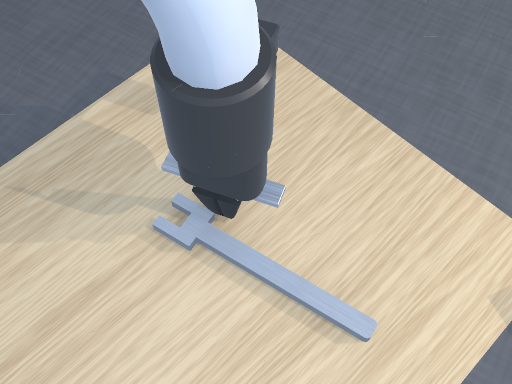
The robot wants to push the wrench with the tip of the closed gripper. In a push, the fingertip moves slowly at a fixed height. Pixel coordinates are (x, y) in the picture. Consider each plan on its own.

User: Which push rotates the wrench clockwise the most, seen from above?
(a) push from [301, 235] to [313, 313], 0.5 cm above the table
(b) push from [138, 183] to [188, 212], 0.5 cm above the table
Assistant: (a)

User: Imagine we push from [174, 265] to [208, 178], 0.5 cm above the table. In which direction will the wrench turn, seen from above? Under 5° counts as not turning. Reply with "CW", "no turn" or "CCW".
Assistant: CW

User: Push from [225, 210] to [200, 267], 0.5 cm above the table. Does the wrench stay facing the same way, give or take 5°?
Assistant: No.

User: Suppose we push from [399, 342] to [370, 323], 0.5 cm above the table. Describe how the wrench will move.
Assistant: It slides along with almost no turn.

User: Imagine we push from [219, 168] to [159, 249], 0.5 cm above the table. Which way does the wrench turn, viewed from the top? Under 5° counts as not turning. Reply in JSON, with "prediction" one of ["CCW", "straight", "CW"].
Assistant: {"prediction": "CCW"}

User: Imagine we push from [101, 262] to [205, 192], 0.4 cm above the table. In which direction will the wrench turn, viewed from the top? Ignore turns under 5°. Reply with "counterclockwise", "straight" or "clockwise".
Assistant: clockwise

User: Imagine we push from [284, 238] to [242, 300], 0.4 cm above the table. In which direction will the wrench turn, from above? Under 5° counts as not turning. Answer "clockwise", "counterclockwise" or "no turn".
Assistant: clockwise
